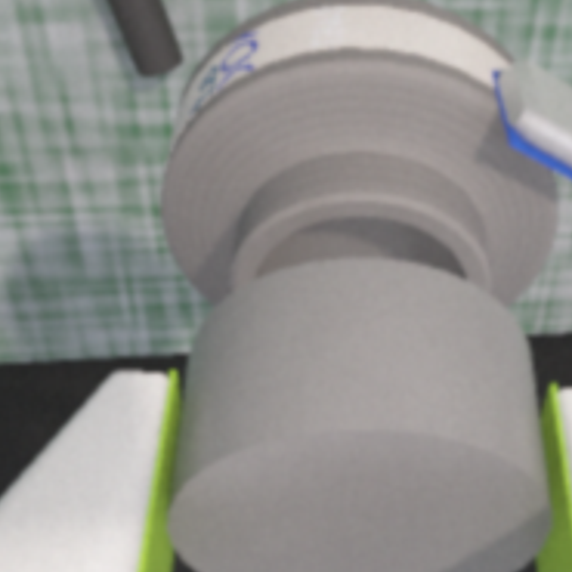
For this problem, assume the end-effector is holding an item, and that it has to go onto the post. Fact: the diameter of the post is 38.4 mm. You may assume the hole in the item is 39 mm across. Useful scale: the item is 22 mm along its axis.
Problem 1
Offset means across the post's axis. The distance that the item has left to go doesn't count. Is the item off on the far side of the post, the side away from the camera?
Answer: No

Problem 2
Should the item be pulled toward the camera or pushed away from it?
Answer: pushed
